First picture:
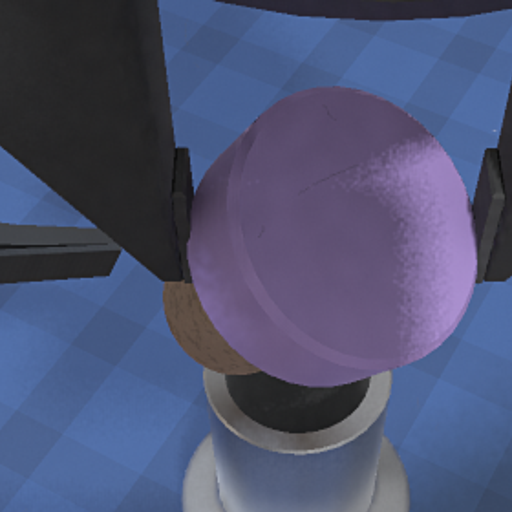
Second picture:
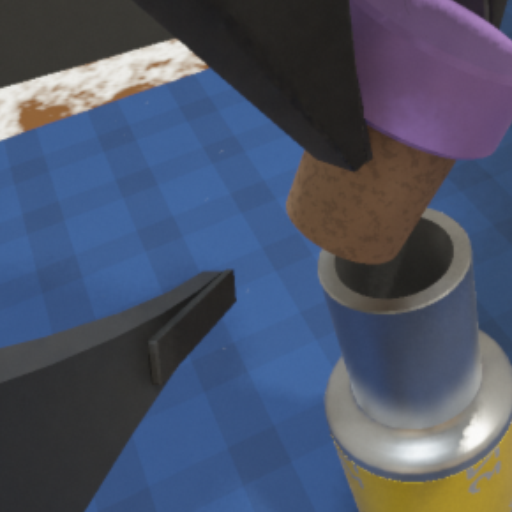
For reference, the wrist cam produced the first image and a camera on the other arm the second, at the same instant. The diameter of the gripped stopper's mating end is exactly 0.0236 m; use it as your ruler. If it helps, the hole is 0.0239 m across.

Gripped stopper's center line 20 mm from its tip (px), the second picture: (391, 127)
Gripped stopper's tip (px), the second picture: (344, 224)
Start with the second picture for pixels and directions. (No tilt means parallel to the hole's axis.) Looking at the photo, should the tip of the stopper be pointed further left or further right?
It should be pointed further right.
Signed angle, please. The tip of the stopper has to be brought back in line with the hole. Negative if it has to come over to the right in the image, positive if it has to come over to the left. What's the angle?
-34°
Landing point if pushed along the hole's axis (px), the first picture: (236, 363)
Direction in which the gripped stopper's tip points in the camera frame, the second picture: [-0.45, 0.73, 0.51]
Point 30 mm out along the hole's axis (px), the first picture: (299, 246)
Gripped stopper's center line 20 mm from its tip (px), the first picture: (291, 268)
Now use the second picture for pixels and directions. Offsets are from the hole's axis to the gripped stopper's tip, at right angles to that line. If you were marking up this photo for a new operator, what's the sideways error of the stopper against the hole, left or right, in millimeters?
Left, 7.8 mm
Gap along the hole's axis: 15.6 mm
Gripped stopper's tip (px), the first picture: (231, 304)
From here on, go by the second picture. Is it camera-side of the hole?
Yes.
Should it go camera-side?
No.
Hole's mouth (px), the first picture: (297, 369)
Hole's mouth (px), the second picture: (393, 254)
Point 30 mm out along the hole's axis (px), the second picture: (369, 126)
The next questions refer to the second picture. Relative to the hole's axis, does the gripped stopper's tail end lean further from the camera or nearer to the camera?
Further
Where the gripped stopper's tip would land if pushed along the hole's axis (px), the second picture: (359, 285)
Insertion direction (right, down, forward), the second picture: [0.09, 0.67, 0.73]
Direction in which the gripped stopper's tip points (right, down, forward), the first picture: [-0.45, 0.12, 0.88]
